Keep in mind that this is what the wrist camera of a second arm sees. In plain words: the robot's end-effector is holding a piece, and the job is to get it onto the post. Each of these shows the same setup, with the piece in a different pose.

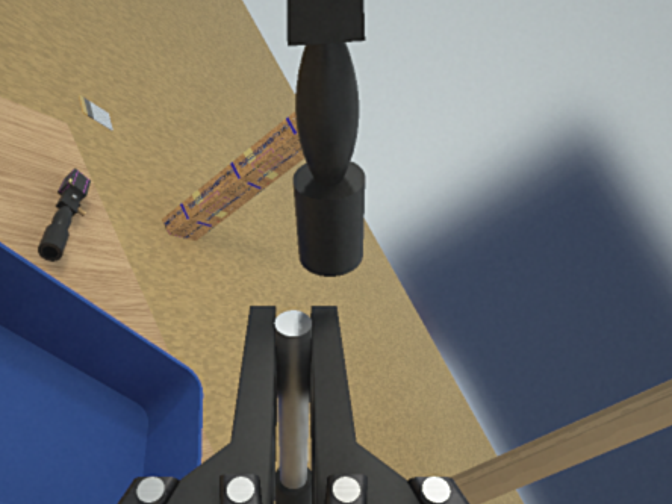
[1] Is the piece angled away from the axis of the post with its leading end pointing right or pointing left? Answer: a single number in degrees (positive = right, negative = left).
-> 4
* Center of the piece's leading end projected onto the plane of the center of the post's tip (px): x=328, y=296

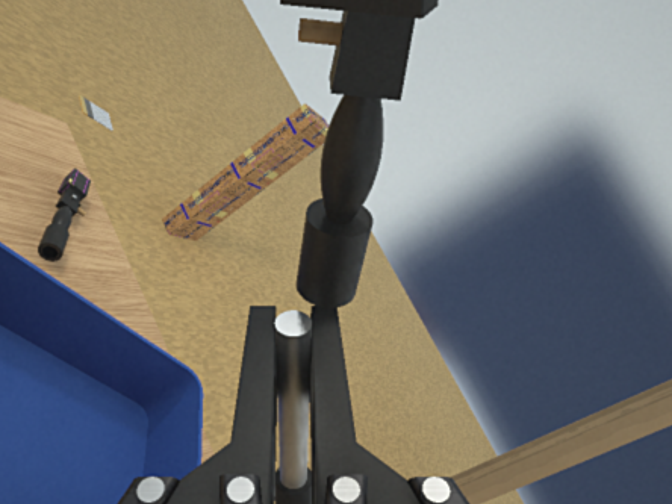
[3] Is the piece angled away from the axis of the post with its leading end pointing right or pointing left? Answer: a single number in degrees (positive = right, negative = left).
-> -6
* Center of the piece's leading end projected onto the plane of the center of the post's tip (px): x=325, y=295

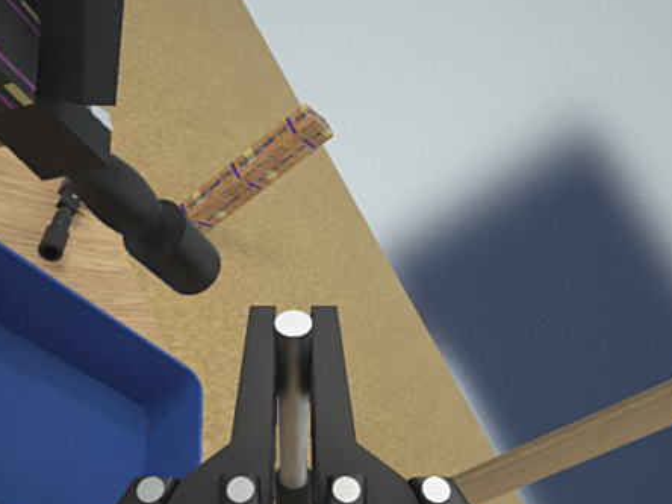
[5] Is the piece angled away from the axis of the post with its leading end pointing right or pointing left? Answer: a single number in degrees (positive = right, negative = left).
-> 17
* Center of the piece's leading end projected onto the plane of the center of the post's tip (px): x=195, y=281

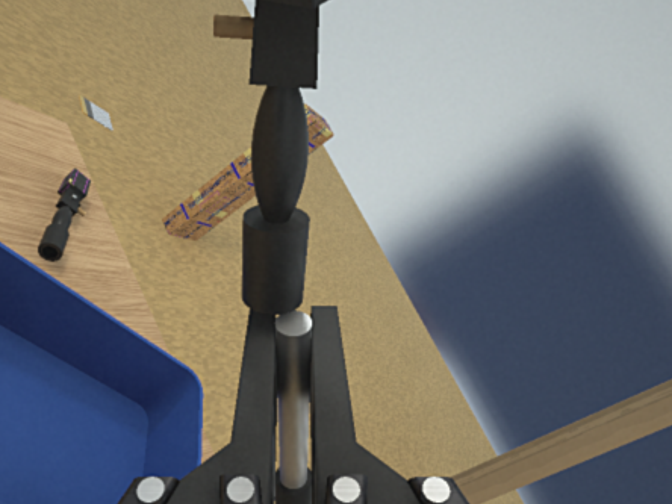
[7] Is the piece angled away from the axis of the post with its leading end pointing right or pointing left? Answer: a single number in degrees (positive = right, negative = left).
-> -4
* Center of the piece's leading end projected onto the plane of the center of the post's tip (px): x=272, y=303

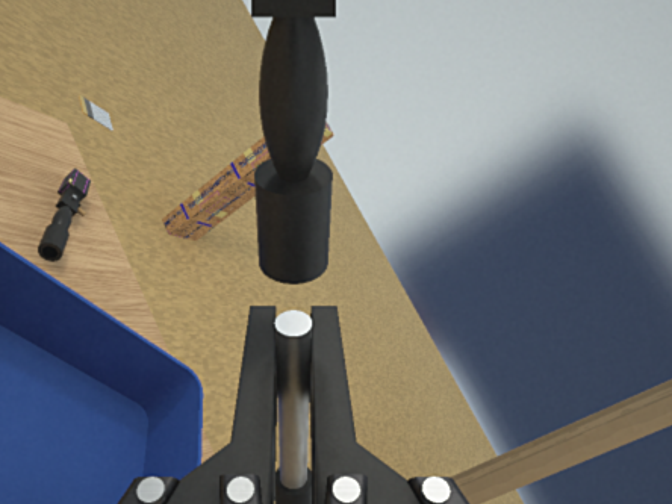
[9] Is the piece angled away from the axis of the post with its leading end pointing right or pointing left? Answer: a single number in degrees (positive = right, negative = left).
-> 0
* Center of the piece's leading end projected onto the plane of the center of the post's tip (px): x=293, y=323

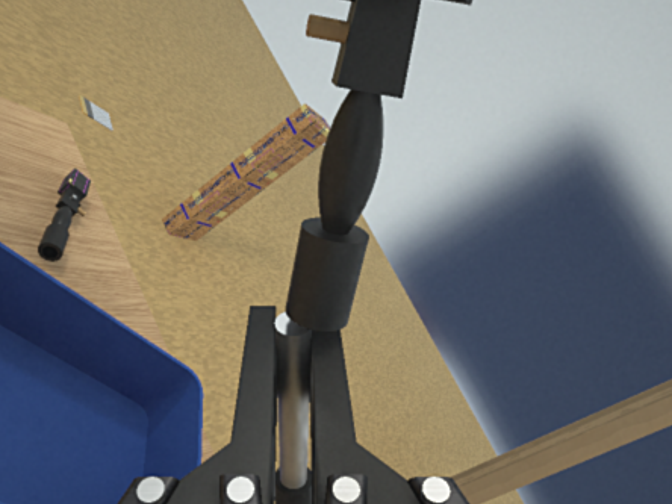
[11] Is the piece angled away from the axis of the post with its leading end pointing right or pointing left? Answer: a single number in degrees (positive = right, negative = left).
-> -10
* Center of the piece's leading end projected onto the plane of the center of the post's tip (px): x=316, y=325

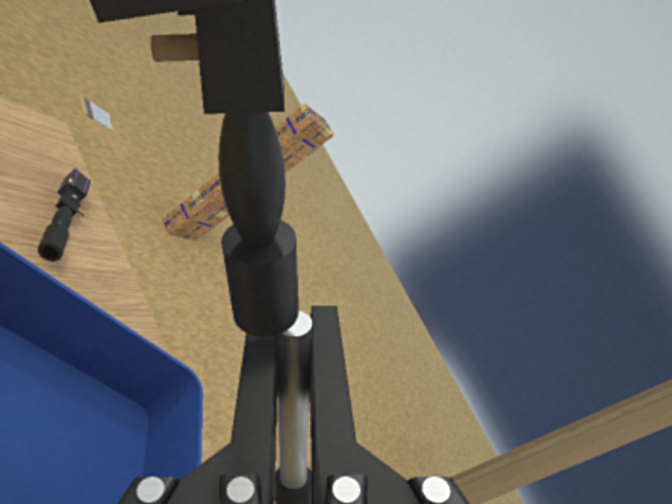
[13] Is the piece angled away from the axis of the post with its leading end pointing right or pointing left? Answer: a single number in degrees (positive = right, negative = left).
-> 2
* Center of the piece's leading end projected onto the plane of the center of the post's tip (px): x=266, y=332

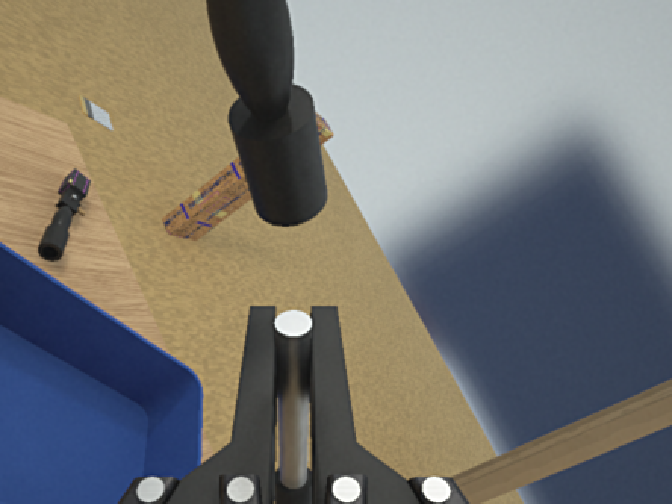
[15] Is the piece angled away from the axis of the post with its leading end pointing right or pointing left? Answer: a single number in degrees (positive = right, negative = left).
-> 9
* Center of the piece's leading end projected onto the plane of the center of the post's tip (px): x=291, y=317
